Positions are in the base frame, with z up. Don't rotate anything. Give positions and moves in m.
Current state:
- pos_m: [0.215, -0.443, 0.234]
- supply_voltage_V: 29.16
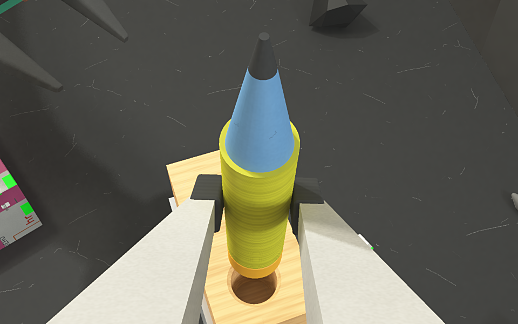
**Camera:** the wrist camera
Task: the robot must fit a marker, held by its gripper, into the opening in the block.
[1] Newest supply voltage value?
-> 29.16 V

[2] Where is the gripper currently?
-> [0.215, -0.443, 0.234]

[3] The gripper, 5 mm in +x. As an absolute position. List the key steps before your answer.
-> Now at [0.215, -0.443, 0.234]
Move by [0.005, 0.000, 0.000]
x: 0.215 + 0.005 = 0.220
y: -0.443 + 0.000 = -0.443
z: 0.234 + 0.000 = 0.234
Final answer: [0.220, -0.443, 0.234]
